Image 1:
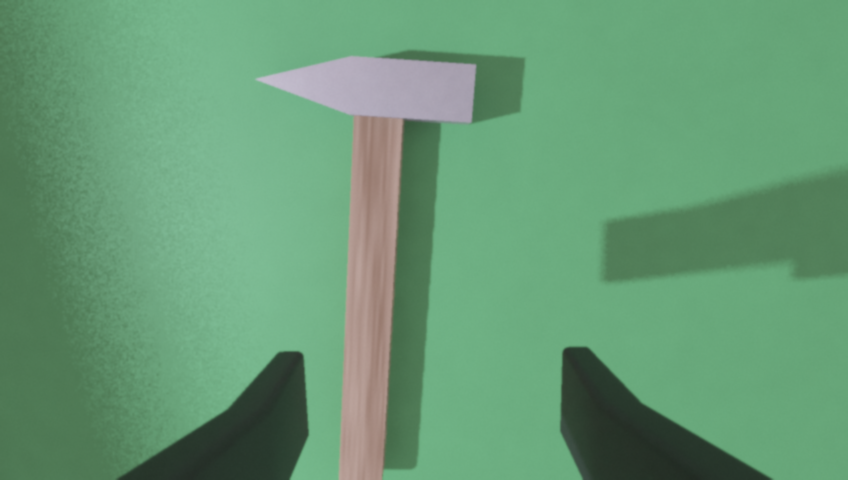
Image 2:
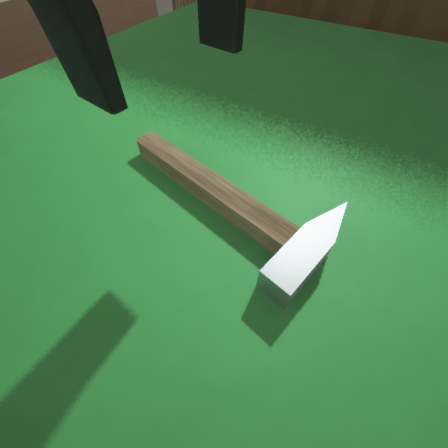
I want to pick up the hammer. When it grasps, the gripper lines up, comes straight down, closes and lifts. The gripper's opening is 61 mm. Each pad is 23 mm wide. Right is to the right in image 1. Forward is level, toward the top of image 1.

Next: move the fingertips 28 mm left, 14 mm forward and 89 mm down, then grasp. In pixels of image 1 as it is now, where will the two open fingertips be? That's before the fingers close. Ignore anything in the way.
(285, 259) and (437, 256)

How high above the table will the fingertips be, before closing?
10 mm

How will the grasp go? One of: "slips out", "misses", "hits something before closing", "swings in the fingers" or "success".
success

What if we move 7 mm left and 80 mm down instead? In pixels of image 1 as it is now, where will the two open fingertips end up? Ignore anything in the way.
(334, 300) and (490, 297)

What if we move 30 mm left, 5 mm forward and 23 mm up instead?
(126, 425) and (436, 420)
